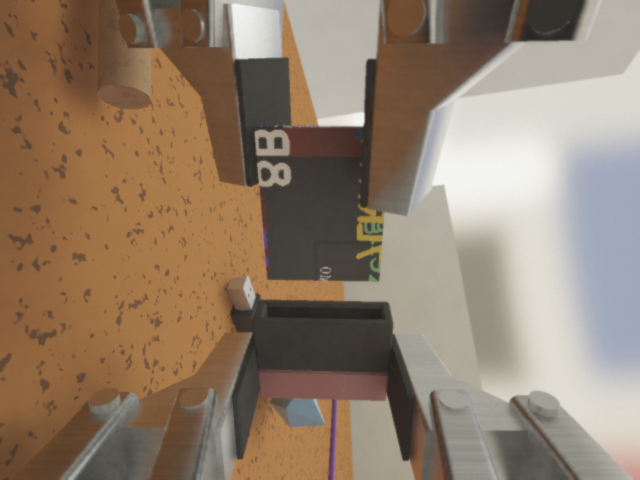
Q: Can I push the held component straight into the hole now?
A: Yes. It's lined up and straight, so push it straight in.

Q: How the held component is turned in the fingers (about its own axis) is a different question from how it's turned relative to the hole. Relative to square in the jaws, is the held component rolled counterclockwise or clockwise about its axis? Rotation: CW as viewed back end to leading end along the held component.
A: counterclockwise
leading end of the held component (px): (322, 278)
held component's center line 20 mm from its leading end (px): (322, 190)
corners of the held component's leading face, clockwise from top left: (268, 275), (378, 277), (379, 282), (267, 280)
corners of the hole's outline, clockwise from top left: (266, 304), (380, 306), (382, 317), (263, 315)
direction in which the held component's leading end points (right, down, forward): [0.01, 0.89, 0.45]
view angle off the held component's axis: 58 degrees
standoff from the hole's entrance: 8.0 mm
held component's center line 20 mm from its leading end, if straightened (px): (322, 190)
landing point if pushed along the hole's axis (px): (323, 308)
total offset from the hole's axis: 0.7 mm
